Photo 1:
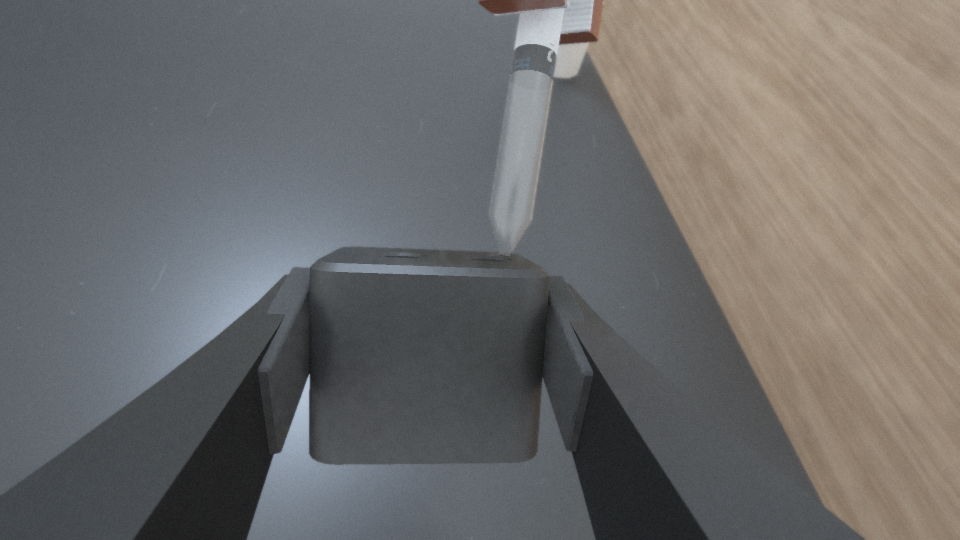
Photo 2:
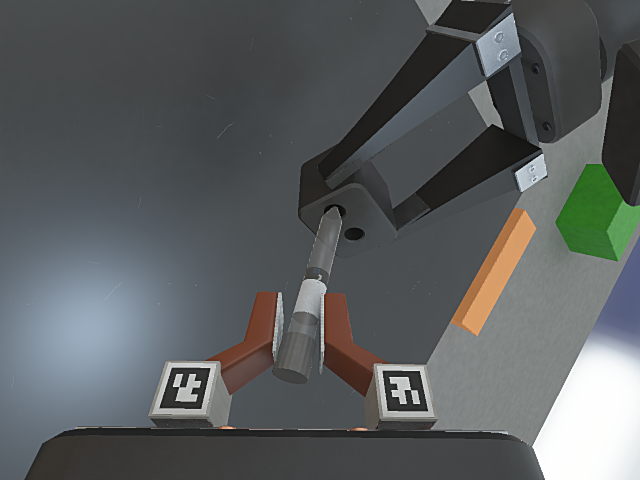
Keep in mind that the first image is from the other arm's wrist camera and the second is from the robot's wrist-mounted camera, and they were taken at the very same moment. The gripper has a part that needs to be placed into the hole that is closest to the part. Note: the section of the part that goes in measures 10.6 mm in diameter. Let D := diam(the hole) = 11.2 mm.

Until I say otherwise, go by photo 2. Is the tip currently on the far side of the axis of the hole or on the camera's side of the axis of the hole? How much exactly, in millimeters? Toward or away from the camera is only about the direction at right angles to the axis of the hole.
Camera's side, 4.3 mm
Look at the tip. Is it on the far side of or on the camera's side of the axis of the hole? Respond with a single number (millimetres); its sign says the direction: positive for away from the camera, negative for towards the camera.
-4.3
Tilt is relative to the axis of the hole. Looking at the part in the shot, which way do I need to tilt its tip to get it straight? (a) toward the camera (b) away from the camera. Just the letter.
a
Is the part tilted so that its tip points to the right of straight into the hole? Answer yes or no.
yes
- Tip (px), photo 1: (503, 255)
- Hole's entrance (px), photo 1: (488, 258)
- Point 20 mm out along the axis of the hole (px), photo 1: (492, 176)
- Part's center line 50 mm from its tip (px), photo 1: (534, 57)
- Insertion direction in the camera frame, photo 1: [-0.05, 0.99, 0.13]
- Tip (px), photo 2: (335, 208)
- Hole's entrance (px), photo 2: (334, 213)
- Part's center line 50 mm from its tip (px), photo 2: (314, 285)
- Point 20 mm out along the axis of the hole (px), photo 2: (335, 240)
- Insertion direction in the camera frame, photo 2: [0.00, -0.75, 0.67]
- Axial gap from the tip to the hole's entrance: 1.0 mm
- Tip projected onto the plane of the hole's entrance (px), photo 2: (335, 207)
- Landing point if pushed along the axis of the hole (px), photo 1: (503, 259)
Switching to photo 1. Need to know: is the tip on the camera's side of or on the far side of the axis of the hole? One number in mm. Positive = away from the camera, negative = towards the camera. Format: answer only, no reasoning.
-2.1
